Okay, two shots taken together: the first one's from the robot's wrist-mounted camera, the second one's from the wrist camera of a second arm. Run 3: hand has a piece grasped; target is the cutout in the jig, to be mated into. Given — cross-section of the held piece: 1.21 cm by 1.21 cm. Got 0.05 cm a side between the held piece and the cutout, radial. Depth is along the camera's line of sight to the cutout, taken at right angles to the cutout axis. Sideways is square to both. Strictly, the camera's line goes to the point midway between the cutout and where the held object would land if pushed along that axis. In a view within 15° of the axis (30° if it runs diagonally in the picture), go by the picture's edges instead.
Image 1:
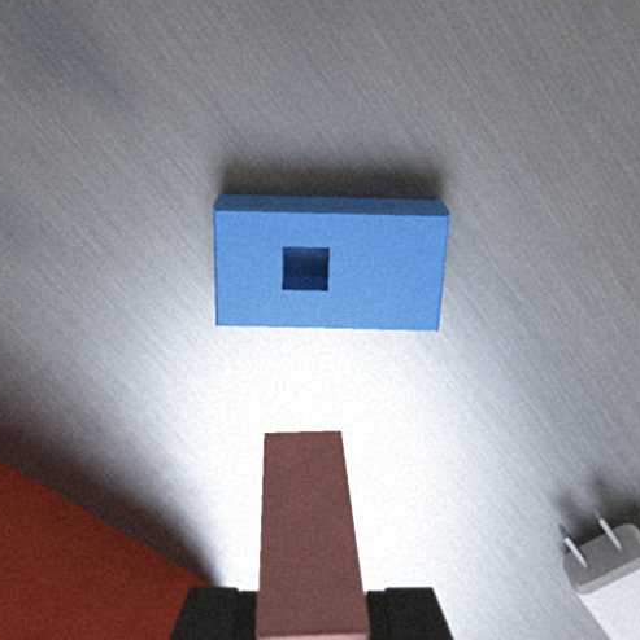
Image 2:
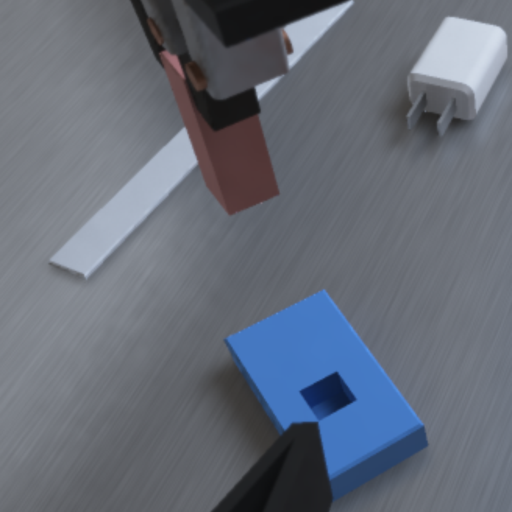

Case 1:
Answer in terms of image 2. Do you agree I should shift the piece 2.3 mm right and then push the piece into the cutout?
No. Tilt the piece's rear end 2° left and 3° to the near side, pivoting on its tip. Then make that move, and push it straight in.
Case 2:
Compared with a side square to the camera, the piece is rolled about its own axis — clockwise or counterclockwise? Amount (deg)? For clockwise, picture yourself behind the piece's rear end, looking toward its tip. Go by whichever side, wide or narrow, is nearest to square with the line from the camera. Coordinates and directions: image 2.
14° counterclockwise
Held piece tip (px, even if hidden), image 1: (302, 460)
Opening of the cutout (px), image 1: (305, 269)
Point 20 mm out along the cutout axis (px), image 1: (305, 298)
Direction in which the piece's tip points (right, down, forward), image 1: [-0.04, -0.39, 0.92]
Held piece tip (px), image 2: (243, 191)
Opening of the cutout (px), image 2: (328, 395)
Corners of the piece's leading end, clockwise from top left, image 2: (209, 187), (255, 168), (277, 195), (230, 215)
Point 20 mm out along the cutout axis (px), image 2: (314, 358)
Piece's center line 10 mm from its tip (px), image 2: (232, 156)
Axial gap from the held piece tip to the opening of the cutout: 87.8 mm
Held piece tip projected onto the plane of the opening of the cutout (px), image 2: (320, 398)
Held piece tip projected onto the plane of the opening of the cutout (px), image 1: (306, 261)
